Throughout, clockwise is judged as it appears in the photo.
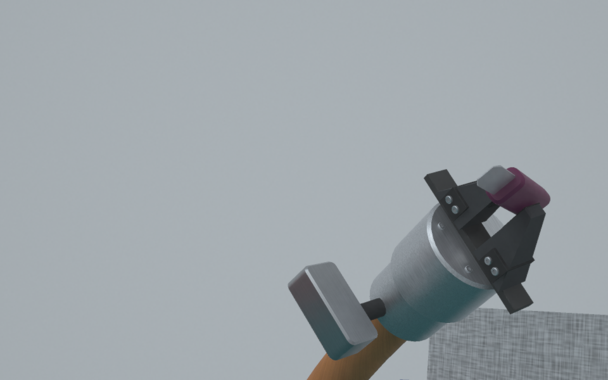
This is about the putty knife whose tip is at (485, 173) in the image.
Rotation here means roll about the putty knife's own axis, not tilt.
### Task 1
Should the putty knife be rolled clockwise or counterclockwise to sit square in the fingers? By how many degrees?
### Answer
Clockwise, 5°
